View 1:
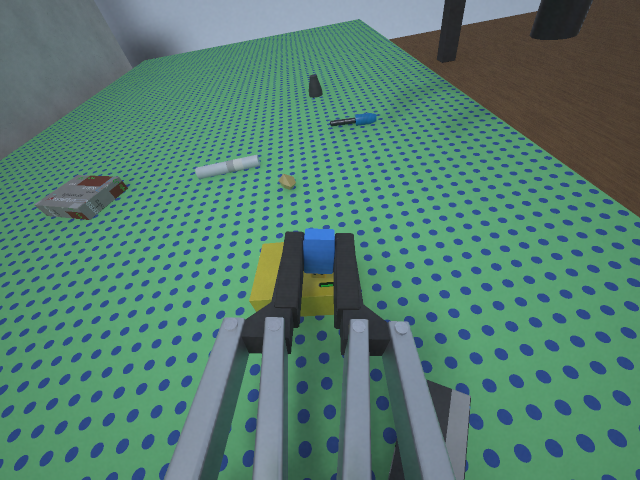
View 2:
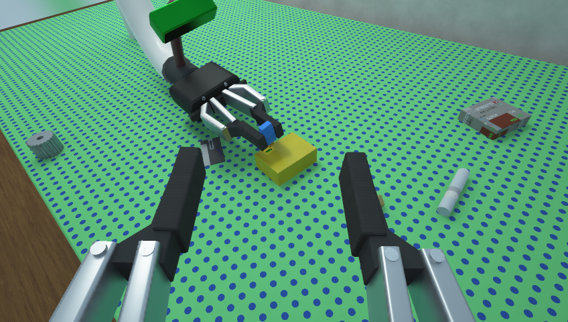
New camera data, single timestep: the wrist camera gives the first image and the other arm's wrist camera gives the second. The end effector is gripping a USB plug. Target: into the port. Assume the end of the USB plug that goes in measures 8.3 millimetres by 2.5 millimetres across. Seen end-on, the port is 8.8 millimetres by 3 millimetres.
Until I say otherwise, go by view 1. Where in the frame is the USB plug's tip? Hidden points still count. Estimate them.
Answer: [318, 276]
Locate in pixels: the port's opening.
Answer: [326, 284]
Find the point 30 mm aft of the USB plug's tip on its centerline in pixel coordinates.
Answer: [319, 236]
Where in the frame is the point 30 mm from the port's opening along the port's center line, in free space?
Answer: [317, 247]
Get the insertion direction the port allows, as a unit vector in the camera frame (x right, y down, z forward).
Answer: [0.13, 0.68, 0.72]
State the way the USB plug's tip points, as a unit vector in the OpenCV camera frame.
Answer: [-0.04, 0.68, 0.73]
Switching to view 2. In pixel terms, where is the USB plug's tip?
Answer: [271, 145]
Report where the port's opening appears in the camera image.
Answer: [268, 150]
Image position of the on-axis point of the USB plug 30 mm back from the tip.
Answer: [265, 126]
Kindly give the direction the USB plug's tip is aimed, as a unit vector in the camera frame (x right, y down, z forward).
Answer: [0.20, 0.63, 0.75]
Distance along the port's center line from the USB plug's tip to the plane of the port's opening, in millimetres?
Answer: 6 mm
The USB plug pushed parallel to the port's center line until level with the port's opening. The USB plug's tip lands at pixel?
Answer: [272, 149]
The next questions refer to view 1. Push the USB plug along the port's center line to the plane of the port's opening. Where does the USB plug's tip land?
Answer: [320, 283]
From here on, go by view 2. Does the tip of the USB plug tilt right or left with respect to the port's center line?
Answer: right
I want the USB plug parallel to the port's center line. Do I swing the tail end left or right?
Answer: right
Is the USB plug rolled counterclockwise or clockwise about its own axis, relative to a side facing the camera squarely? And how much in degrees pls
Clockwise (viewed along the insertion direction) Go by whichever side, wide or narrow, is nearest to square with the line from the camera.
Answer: Hard to tell from this view: somewhere between 7° counterclockwise and 56° counterclockwise. A closer look or another angle would help.
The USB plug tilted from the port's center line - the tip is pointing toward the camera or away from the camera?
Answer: away
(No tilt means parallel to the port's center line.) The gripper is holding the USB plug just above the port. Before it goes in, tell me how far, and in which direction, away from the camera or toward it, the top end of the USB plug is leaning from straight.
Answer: 5 degrees, toward the camera
